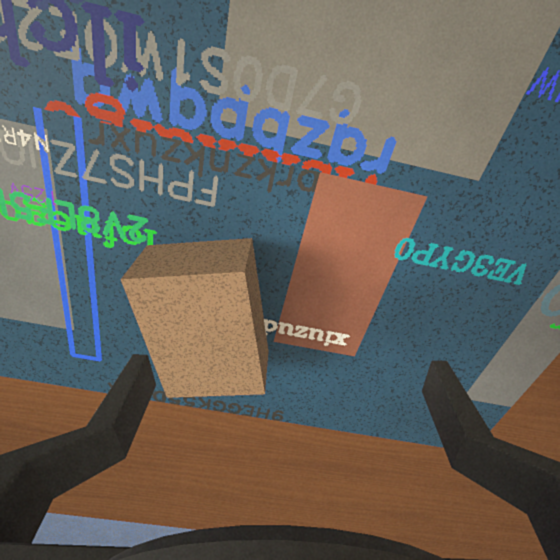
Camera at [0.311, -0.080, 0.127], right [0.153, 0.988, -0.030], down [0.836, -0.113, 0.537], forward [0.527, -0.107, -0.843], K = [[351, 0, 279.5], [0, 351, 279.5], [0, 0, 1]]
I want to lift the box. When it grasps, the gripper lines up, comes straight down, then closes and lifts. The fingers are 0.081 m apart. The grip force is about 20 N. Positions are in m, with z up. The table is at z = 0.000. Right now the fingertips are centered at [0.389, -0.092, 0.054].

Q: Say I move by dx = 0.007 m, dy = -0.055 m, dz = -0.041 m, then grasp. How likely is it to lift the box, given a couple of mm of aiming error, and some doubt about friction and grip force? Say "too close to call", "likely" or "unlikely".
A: too close to call

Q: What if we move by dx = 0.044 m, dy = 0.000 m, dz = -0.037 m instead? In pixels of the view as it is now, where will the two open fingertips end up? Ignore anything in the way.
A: [213, 376] and [392, 380]

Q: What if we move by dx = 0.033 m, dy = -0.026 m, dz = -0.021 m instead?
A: [136, 394] and [335, 398]
